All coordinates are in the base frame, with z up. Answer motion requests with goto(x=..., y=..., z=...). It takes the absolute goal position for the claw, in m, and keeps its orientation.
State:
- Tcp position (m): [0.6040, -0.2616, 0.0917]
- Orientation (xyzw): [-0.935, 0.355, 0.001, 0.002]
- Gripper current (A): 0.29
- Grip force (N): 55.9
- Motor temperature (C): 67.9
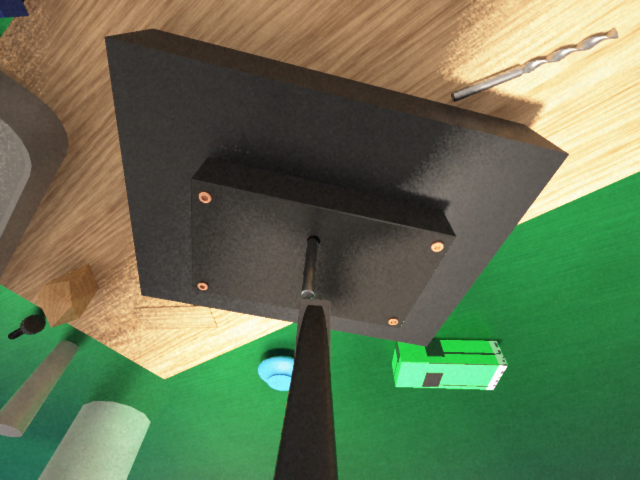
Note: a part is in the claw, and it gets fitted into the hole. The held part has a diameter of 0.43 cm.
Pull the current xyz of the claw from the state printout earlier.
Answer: [0.6040, -0.2616, 0.0917]
